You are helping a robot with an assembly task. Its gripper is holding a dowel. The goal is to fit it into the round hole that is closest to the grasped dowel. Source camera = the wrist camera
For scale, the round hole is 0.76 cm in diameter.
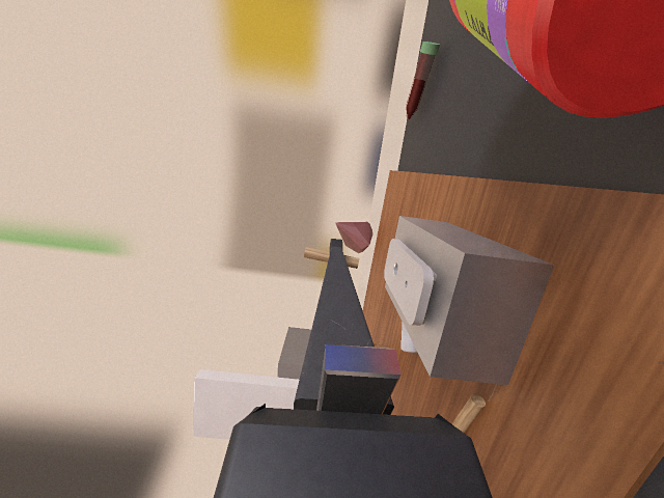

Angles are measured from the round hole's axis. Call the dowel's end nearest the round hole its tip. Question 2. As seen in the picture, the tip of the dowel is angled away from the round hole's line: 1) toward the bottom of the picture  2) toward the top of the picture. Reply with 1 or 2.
1
